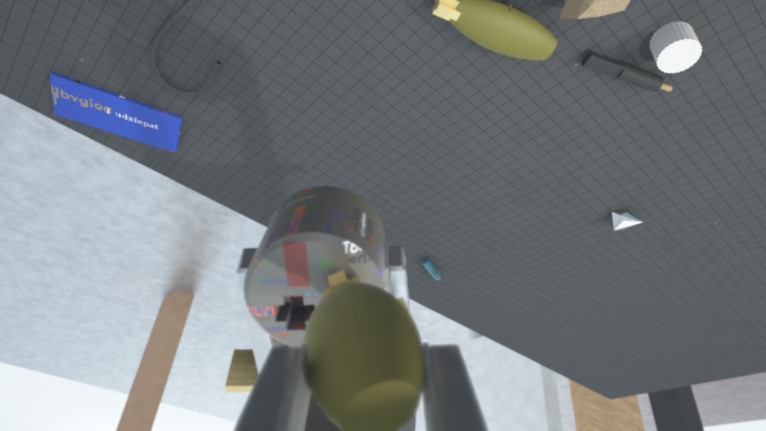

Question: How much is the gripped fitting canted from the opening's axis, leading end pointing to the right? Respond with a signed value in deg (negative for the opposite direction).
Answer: -5.6

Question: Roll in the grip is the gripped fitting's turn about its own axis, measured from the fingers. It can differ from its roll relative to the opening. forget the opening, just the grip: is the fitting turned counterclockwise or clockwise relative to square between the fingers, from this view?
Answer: counterclockwise

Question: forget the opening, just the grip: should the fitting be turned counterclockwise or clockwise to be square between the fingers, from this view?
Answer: clockwise

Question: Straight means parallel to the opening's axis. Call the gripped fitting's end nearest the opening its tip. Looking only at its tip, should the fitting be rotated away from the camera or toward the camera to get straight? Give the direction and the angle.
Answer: Toward the camera, 19.3°

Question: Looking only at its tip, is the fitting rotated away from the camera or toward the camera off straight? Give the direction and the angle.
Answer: Away from the camera, 19.3°

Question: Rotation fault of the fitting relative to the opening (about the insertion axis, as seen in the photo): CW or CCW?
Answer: CCW

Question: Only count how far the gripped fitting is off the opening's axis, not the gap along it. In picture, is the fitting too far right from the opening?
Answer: Yes

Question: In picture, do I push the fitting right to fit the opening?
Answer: No

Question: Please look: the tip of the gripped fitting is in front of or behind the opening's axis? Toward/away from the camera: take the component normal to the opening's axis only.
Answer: In front

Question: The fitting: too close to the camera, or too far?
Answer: Too close
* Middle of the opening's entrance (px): (294, 313)
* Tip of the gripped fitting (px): (342, 290)
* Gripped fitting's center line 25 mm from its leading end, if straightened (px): (336, 335)
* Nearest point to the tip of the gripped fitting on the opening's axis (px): (293, 317)
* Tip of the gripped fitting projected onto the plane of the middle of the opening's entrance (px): (343, 286)
